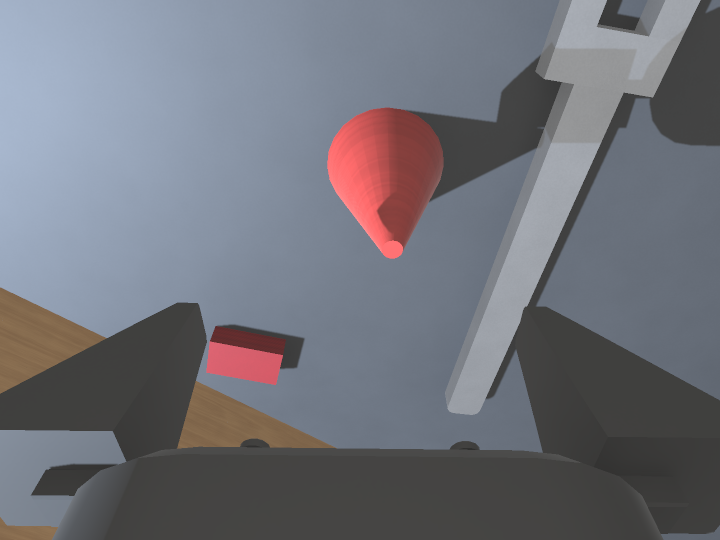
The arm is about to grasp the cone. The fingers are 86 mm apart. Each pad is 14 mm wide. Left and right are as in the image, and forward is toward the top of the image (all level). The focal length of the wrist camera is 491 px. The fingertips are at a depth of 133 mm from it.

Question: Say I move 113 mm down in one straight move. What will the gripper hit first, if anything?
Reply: The cone

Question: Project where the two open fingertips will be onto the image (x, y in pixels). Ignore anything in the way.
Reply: (269, 160) and (456, 161)

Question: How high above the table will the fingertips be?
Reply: 0 mm

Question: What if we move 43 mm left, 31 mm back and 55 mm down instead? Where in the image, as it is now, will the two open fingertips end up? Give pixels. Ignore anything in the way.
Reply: (146, 288) and (361, 290)

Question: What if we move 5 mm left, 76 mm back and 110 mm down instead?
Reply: (273, 294) and (431, 295)

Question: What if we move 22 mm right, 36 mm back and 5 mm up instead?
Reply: (291, 422) and (573, 425)

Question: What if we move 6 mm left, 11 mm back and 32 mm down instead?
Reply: (217, 284) and (471, 287)
